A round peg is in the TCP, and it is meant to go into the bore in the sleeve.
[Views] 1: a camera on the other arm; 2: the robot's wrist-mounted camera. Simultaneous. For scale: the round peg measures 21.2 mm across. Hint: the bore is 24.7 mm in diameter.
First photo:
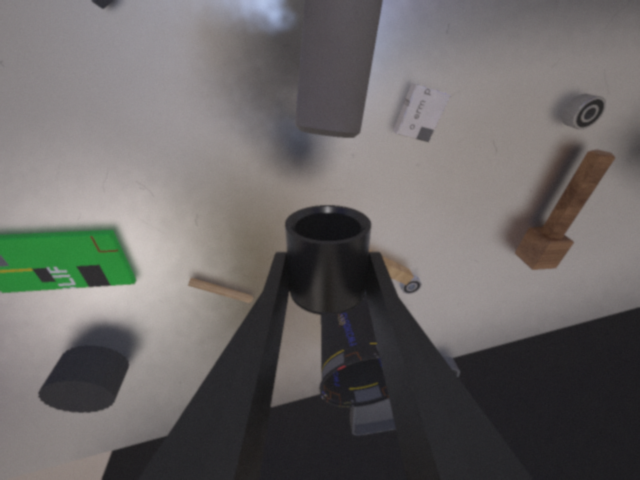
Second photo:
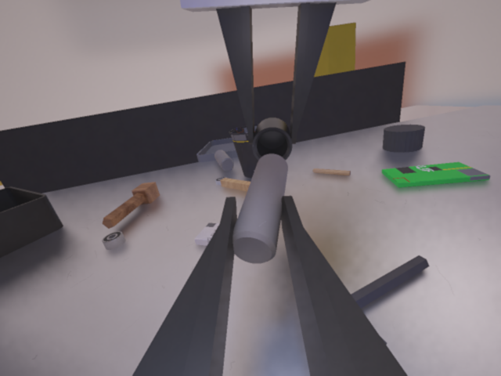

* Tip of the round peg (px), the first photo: (326, 134)
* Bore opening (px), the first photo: (327, 221)
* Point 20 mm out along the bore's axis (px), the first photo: (328, 168)
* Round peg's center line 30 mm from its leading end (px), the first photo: (341, 21)
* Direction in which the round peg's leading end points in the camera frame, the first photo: [-0.12, 0.91, 0.40]
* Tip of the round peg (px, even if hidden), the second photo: (272, 166)
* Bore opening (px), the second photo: (272, 147)
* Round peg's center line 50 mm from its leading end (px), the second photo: (260, 216)
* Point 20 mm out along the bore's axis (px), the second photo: (272, 156)
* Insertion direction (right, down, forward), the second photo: [0.08, -0.51, 0.86]
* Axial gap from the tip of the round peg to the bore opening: 30 mm
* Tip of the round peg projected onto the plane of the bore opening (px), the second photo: (272, 150)
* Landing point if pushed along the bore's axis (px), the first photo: (326, 218)

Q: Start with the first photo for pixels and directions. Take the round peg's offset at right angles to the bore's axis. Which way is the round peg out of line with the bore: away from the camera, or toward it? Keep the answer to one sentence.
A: It is out of line away from the camera.

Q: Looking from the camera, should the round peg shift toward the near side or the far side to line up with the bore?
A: Near side

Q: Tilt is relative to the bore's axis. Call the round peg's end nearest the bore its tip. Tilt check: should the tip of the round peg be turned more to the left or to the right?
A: right

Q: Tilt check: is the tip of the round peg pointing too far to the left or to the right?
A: left

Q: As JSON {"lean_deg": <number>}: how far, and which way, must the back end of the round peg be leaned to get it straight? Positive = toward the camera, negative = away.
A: {"lean_deg": 6}

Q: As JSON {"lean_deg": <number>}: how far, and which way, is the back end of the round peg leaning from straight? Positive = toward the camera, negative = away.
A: {"lean_deg": -6}
